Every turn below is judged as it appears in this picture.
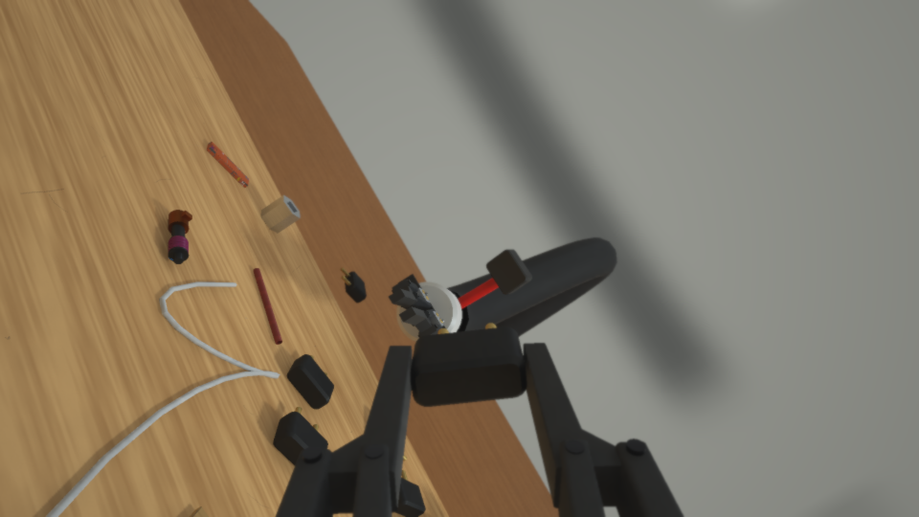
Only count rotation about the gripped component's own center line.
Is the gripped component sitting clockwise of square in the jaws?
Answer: No
